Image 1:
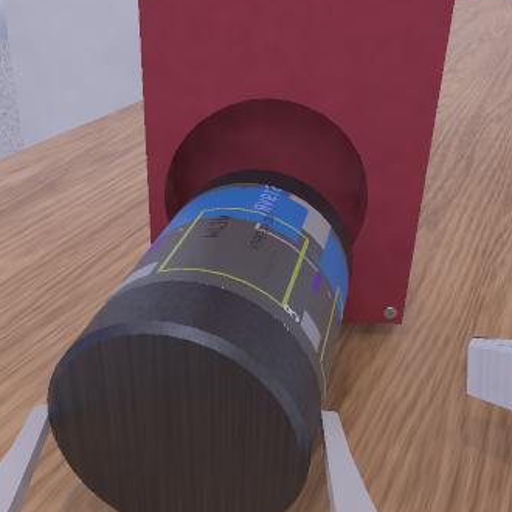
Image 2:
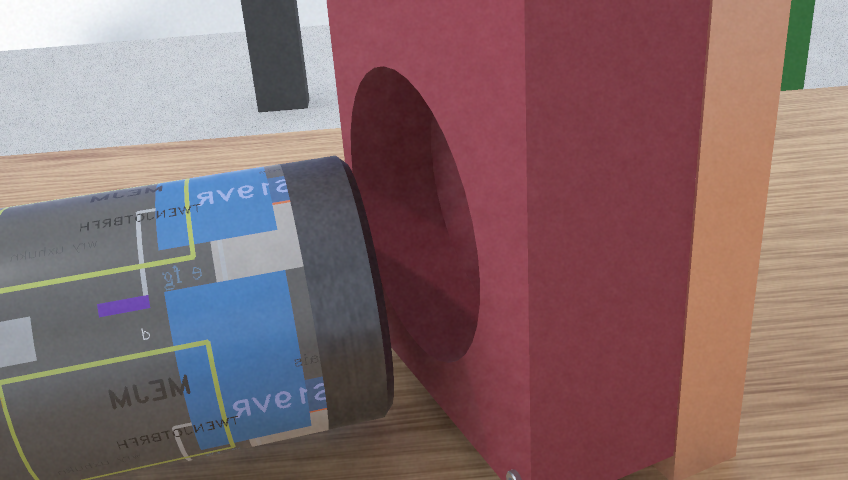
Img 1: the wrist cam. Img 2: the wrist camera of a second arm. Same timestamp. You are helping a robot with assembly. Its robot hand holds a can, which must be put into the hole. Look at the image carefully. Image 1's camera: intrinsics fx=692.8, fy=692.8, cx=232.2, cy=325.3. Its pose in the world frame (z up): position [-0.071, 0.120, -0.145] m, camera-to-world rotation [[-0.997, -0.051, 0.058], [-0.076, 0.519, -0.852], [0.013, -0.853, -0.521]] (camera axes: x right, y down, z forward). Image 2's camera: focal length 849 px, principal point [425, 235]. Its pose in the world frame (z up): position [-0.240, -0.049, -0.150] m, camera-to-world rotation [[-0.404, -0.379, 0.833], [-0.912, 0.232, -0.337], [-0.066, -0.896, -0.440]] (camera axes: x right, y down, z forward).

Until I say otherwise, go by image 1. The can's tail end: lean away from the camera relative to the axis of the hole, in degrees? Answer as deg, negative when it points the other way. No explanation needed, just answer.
0.3

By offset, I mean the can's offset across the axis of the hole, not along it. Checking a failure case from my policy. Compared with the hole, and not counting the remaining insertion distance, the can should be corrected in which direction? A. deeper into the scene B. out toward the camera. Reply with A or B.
B

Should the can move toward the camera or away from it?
toward

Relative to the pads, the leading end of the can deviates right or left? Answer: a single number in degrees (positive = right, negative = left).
12.6

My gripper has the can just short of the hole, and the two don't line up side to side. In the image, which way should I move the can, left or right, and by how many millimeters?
Right, 1.0 mm

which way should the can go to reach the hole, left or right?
right
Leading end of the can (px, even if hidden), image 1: [261, 255]
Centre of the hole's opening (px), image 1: [265, 202]
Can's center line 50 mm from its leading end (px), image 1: [227, 327]
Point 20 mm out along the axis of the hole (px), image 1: [265, 224]
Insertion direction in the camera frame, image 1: [0.05, -0.52, 0.85]
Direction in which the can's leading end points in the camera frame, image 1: [0.24, -0.51, 0.83]
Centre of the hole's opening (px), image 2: [406, 217]
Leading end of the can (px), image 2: [365, 284]
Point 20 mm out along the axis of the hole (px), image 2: [329, 237]
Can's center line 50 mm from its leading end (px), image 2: [156, 324]
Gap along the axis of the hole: 12.2 mm
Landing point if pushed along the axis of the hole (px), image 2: [410, 271]
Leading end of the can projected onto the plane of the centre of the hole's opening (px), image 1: [262, 241]

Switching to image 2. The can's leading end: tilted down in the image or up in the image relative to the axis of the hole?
Down

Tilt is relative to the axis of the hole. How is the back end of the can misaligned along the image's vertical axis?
Tilted up
